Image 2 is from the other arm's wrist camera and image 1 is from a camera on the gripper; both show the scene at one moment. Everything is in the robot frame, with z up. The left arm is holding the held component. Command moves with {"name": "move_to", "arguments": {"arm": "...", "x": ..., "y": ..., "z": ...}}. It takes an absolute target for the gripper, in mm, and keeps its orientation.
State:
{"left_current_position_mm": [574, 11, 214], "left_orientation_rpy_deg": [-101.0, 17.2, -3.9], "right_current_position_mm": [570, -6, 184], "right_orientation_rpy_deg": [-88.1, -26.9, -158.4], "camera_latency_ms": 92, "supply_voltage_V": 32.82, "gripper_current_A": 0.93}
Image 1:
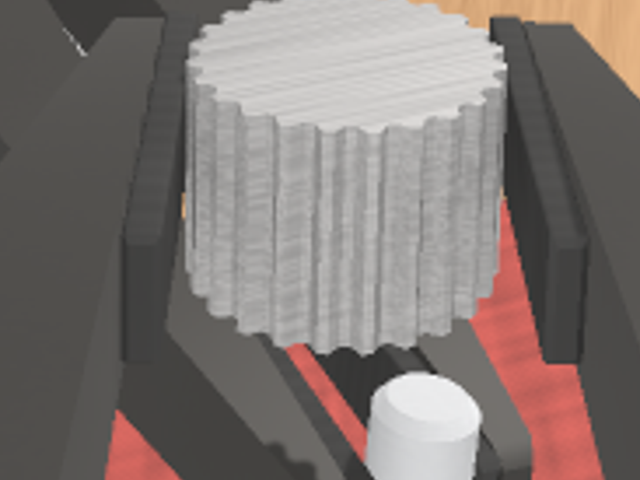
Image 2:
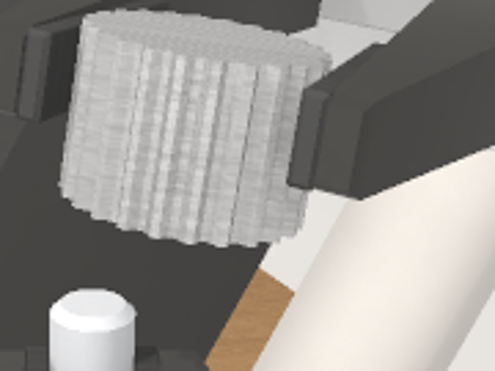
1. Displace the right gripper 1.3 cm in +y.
{"name": "move_to", "arguments": {"arm": "right", "x": 570, "y": 7, "z": 184}}
